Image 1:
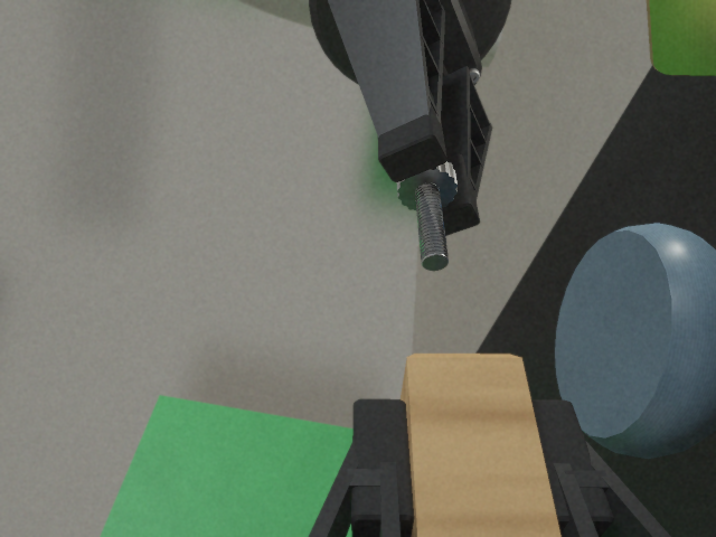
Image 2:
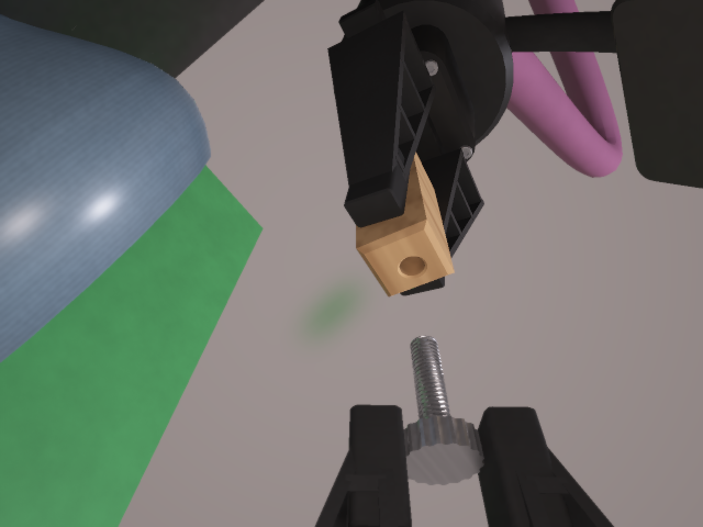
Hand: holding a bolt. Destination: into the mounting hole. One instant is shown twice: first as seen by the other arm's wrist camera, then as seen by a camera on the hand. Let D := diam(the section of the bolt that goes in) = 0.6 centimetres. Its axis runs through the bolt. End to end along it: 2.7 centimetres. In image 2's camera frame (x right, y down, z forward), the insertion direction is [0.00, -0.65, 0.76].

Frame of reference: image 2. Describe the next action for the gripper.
It's lined up and straight, so push it straight in.

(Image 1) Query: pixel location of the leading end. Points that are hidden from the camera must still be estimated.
x=435, y=263

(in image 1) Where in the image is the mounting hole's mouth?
x=446, y=372

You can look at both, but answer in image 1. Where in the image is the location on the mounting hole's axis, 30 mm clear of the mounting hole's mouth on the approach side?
x=432, y=246

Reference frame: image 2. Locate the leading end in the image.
x=423, y=344

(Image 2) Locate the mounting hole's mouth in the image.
x=412, y=267

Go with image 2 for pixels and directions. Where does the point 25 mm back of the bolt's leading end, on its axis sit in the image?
x=440, y=455

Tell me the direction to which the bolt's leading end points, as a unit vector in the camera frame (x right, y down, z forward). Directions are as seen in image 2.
[0.00, -0.64, 0.77]

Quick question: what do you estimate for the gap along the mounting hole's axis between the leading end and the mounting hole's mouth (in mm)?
25.1 mm

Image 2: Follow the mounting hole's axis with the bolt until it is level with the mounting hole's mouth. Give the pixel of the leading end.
x=412, y=267

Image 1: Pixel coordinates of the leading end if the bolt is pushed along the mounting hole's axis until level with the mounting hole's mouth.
x=447, y=372
